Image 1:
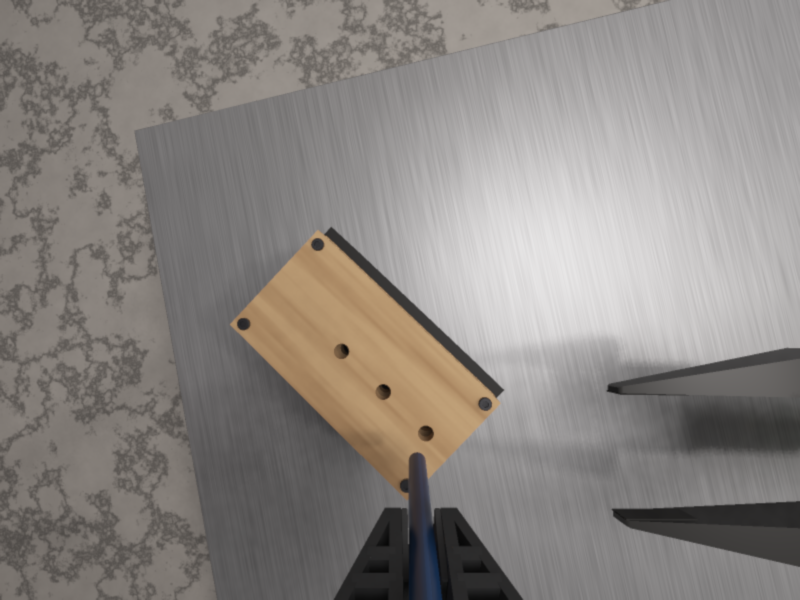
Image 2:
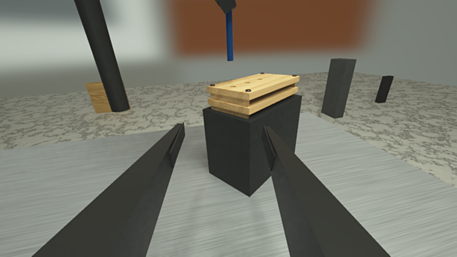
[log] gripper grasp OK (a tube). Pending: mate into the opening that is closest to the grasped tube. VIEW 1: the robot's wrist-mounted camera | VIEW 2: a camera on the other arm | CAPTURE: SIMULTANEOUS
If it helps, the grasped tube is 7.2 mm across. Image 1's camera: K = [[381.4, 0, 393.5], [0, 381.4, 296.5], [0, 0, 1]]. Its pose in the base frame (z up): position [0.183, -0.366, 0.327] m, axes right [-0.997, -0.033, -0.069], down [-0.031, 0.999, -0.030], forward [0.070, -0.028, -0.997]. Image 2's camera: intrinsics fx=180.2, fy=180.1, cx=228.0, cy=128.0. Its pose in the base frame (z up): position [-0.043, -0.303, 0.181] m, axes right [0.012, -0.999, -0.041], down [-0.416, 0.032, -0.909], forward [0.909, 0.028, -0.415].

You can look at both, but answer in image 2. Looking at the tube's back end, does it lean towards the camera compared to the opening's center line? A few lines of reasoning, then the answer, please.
If it were straight, the tube would be seen about 86° from end-on
It's seen about 84° from end-on
Its back end leans 86 - 84 = 2° towards the camera, so its tip points away from the camera
Answer: yes

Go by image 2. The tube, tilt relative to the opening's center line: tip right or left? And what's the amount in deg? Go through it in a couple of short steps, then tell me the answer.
Tip at (230, 60)
30 mm back along its center line: (229, 31)
If it were straight, that would be at (229, 31)
The difference has a component of 0.0 px right
At about 0.91 px/mm, that's 0.0 / 0.91 = 0.0 mm
Its back end leans asin(0.0 / 30) = 0° that way
Answer: 0°

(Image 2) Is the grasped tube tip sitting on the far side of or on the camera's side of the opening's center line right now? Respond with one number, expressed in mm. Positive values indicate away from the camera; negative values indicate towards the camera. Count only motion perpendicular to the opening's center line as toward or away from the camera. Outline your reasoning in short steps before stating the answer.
Image 2: tip at (230, 60), opening at (232, 86)
Image 1: tip at (417, 460), opening at (425, 433)
Let g be the gap along the axis, d the offset away from image 2's camera, and s the offset to the right in image 2
s ≈ -2.1 mm
In image 2 it looks 29.6 mm out along the axis: 0.98 g + 0.2 d = 29.6
In image 1 it looks -4.1 mm across the axis (right is positive): -1.0 d + 0.07 s = -4.1
Solving: g = 29.4 mm, d = 4.0 mm
Answer: +4.0

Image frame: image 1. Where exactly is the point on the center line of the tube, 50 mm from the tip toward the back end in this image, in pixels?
(421, 530)

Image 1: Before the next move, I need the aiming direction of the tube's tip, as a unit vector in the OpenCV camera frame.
[0.04, 0.03, 1.00]

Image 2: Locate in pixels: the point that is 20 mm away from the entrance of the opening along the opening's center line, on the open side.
(232, 69)

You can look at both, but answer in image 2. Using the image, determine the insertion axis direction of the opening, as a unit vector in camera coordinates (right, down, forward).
[0.04, 0.91, 0.42]

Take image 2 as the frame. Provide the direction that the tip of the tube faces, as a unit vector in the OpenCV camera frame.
[0.04, 0.90, 0.44]

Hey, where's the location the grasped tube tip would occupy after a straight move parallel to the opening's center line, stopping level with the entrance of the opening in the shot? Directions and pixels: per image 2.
(231, 86)

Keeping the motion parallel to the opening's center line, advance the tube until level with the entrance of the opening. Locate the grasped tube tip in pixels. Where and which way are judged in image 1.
(417, 437)
